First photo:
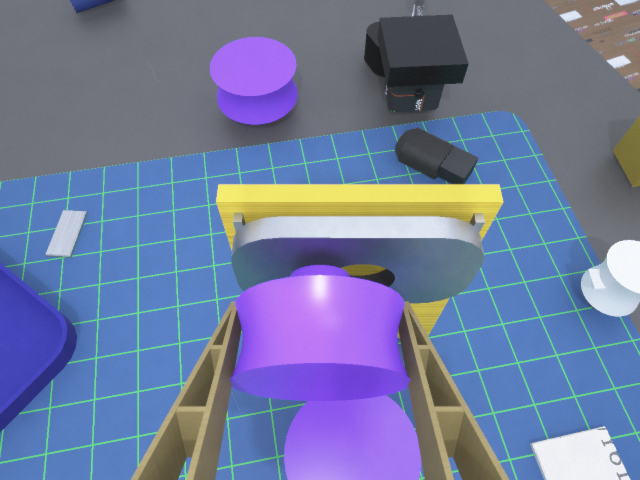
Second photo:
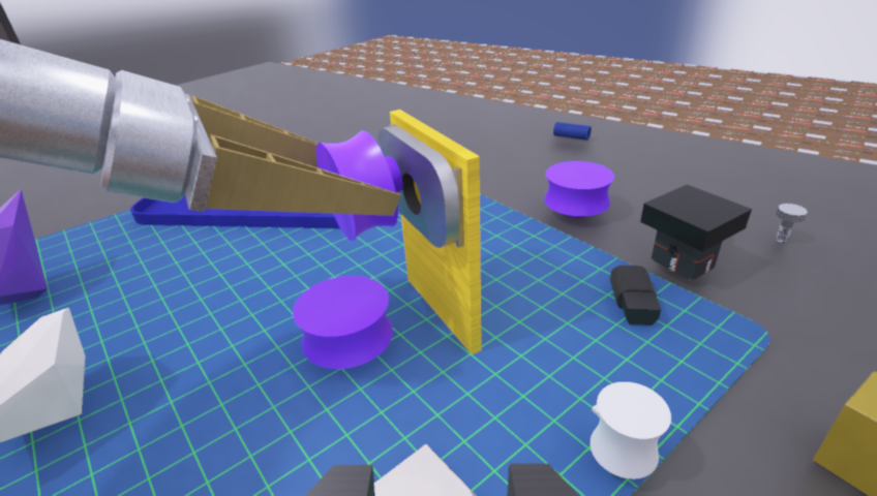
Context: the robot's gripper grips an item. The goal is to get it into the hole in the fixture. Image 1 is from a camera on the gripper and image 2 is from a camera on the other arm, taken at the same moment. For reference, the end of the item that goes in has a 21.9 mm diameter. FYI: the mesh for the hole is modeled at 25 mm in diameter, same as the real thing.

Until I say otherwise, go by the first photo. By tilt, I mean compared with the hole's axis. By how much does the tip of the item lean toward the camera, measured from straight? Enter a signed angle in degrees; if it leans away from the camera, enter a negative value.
3°
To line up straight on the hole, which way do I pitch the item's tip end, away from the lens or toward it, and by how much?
Away from the lens, 3°
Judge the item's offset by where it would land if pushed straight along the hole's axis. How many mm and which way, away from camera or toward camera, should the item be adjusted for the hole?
8.2 mm away from the camera.
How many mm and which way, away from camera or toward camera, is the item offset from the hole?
8.2 mm toward the camera.
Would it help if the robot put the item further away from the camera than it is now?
Yes
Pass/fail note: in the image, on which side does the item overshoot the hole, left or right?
Left
